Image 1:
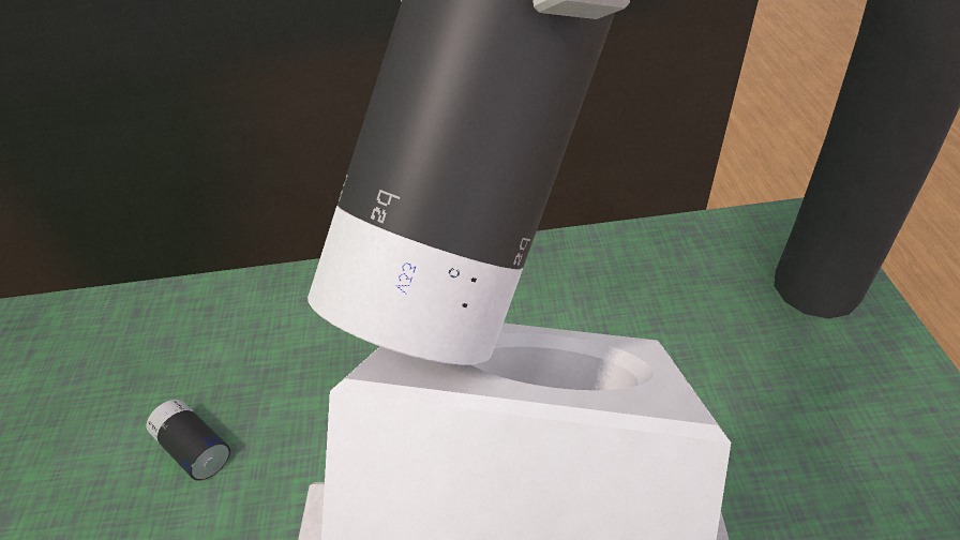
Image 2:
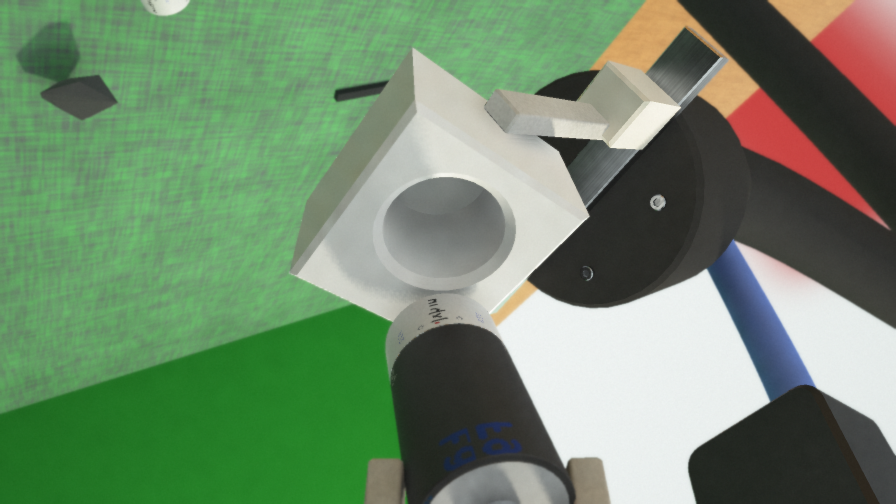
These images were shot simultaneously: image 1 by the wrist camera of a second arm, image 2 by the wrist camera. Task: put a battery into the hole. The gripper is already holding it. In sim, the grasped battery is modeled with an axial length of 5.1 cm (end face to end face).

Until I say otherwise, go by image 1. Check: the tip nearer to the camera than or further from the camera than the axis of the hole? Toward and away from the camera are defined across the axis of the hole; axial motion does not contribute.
nearer
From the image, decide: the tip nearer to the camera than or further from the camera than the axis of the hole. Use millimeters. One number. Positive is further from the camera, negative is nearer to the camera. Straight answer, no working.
-12.5
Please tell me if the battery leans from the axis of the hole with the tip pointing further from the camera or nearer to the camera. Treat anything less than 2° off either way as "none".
none
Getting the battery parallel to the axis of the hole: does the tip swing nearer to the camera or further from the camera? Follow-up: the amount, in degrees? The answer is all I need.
0.9° further
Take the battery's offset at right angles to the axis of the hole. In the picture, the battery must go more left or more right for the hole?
More right
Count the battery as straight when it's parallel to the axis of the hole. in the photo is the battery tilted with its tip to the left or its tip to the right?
left
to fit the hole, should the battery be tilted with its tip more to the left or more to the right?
right
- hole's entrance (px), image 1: [553, 357]
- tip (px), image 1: [401, 326]
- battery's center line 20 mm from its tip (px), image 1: [448, 187]
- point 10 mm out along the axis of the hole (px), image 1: [560, 295]
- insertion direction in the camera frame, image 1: [-0.09, 0.99, 0.14]
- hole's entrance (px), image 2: [444, 236]
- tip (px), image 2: [441, 342]
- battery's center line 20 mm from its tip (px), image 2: [458, 396]
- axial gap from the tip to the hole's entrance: 5.7 mm
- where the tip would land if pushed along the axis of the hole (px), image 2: [440, 324]
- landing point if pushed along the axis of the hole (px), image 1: [398, 366]
